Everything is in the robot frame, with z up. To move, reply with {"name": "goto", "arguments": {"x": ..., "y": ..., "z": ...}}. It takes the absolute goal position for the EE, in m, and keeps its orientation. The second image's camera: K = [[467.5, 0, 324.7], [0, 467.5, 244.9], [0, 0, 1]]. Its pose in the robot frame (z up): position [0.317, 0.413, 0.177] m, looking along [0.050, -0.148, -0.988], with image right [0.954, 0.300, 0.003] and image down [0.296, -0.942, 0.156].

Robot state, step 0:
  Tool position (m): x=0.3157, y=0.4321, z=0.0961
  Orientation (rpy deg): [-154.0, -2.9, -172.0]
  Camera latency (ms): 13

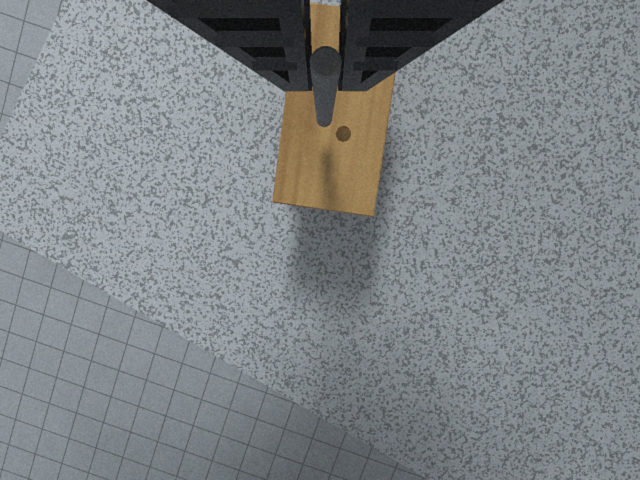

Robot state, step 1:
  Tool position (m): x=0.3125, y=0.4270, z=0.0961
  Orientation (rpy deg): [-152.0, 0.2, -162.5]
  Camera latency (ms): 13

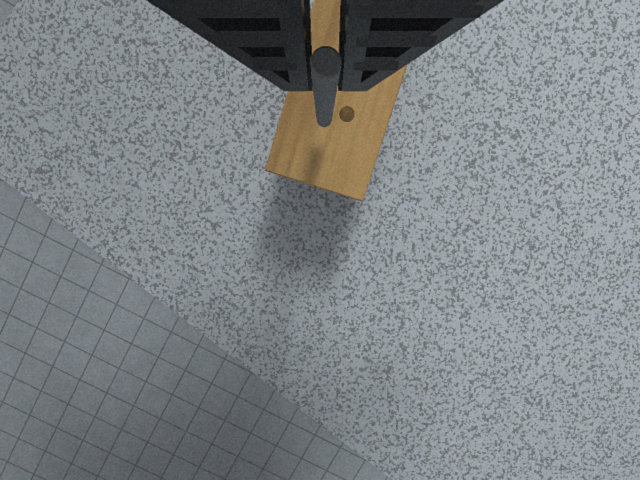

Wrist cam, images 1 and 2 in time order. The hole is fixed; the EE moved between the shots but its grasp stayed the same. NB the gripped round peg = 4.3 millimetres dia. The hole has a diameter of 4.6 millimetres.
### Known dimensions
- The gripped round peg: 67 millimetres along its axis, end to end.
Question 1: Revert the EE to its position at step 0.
{"name": "goto", "arguments": {"x": 0.3157, "y": 0.4321, "z": 0.0961}}
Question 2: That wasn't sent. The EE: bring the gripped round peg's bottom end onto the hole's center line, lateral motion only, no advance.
{"name": "goto", "arguments": {"x": 0.3182, "y": 0.4313, "z": 0.0961}}
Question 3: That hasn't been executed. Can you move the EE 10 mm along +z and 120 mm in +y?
{"name": "goto", "arguments": {"x": 0.3125, "y": 0.5470, "z": 0.1061}}
